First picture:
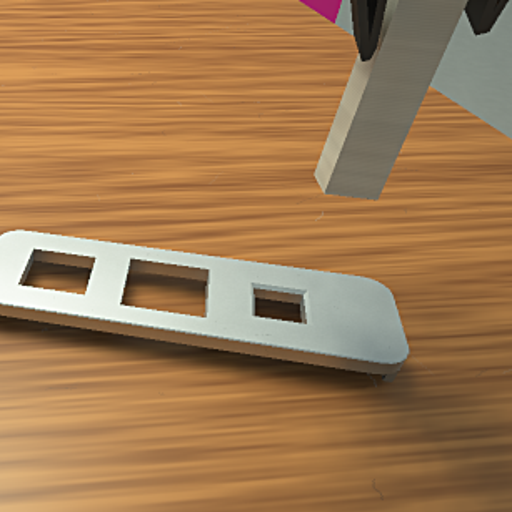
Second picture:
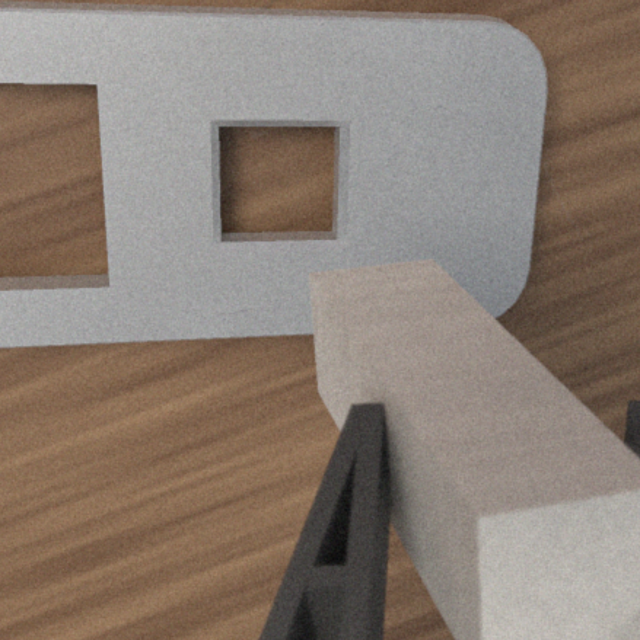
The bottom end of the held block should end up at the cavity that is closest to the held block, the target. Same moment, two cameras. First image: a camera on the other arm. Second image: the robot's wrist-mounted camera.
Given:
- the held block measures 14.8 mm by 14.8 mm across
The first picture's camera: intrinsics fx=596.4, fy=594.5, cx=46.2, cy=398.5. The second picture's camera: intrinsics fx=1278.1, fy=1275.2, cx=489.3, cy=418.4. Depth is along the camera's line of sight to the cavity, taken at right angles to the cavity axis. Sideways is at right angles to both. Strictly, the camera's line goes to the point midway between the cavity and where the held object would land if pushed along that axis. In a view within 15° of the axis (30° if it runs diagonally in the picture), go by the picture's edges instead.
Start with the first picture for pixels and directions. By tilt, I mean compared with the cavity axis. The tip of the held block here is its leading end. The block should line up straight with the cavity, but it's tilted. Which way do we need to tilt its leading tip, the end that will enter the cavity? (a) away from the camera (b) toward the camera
a

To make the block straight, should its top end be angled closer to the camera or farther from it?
It should be angled closer to the camera.

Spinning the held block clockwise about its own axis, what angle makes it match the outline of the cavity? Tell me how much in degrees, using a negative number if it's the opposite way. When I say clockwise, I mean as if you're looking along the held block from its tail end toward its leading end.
4

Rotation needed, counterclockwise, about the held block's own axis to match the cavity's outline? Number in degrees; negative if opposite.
-4

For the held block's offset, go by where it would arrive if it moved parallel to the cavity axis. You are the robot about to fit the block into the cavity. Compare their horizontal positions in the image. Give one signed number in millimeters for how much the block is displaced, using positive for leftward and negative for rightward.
-5.2 mm

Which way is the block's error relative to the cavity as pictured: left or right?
Right

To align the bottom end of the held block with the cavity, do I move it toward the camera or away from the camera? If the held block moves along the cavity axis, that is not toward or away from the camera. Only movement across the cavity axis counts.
Away

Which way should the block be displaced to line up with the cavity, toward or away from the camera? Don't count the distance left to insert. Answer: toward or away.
away

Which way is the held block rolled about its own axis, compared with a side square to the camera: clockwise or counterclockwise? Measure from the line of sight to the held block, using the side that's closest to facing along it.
Counterclockwise
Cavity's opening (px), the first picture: [280, 302]
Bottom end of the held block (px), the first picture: [344, 187]
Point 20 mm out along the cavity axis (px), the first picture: [299, 253]
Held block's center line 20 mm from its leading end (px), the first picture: [374, 113]
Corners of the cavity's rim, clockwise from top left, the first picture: [254, 285], [304, 292], [308, 322], [255, 314]
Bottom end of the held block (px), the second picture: [375, 325]
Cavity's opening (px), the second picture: [281, 187]
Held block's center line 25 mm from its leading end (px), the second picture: [433, 402]
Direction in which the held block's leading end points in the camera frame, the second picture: [-0.31, -0.38, 0.87]
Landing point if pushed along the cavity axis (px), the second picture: [312, 205]
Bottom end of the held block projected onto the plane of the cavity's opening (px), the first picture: [295, 309]

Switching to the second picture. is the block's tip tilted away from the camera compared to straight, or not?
yes

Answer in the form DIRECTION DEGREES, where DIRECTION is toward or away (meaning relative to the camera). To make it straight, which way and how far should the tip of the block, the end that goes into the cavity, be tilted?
toward 4
